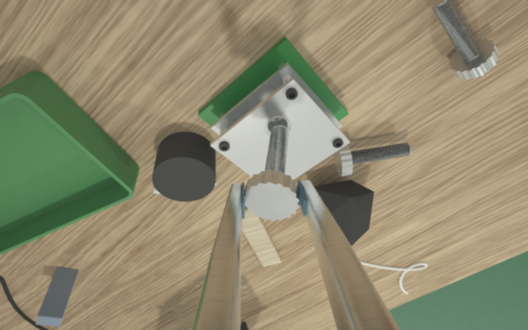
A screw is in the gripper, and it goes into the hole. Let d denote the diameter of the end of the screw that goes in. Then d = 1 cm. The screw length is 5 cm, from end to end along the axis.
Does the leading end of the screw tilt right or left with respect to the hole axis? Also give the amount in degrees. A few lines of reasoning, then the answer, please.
Leading end at (279, 132)
50 mm back along its center line: (271, 201)
If it were straight, that would be at (295, 202)
The difference has a component of 23.7 px left
At about 2.35 px/mm, that's 23.7 / 2.35 = 10.1 mm
Its back end leans asin(10.1 / 50) = 12° that way, so its leading end points right
=> Right, 12 deg
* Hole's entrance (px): (278, 127)
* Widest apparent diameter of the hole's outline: 20 px
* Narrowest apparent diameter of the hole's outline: 16 px
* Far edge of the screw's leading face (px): (281, 139)
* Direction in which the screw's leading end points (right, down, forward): [0.11, -0.66, 0.74]

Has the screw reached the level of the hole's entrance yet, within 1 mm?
No
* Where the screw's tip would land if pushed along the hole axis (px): (278, 125)
